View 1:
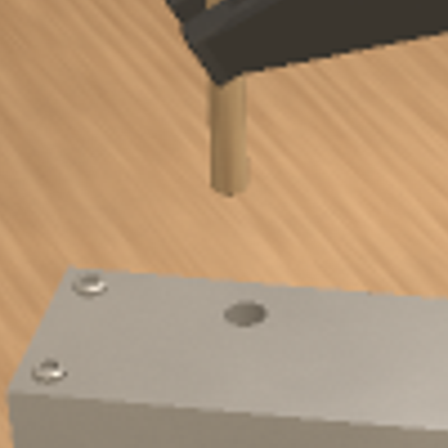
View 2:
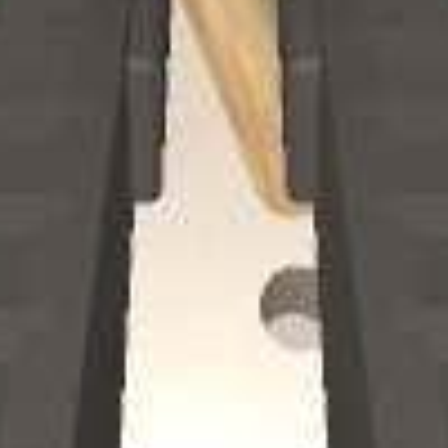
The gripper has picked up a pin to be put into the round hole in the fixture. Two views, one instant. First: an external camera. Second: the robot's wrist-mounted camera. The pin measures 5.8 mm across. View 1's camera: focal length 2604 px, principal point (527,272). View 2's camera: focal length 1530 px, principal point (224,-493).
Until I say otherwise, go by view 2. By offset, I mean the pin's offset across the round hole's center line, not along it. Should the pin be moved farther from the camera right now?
No
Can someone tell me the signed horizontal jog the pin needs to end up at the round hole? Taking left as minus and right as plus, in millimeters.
+1.5 mm
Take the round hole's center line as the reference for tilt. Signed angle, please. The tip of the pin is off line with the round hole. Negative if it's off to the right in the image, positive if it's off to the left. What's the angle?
-9°
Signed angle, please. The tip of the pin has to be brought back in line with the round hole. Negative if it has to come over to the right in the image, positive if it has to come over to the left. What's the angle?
9°
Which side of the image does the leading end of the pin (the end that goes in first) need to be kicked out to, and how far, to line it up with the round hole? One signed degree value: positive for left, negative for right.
9°
